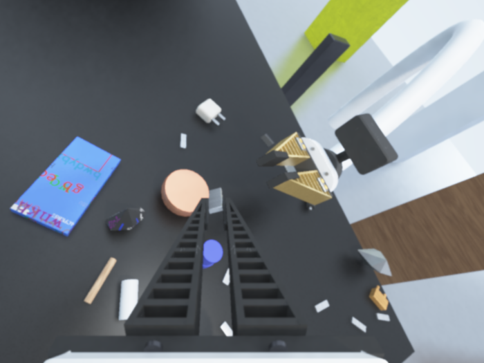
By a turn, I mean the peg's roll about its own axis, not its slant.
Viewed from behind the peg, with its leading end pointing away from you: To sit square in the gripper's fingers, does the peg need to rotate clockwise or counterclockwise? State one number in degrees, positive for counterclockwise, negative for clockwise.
-15
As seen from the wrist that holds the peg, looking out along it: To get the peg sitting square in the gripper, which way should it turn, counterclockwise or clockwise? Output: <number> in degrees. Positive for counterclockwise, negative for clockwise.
-15
